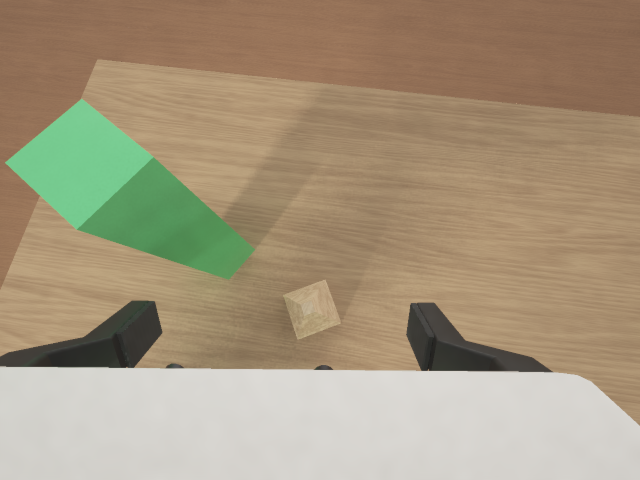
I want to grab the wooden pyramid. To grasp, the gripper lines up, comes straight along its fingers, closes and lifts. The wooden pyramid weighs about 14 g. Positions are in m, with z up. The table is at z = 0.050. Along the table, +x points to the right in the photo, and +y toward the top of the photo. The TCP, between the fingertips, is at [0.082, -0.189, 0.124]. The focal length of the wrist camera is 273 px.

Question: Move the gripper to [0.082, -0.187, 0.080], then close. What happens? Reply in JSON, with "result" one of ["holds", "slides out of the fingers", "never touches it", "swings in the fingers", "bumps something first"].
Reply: {"result": "holds"}

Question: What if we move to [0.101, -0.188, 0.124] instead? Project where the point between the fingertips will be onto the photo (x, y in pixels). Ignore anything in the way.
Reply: [328, 316]

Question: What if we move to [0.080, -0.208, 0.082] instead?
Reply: [288, 350]
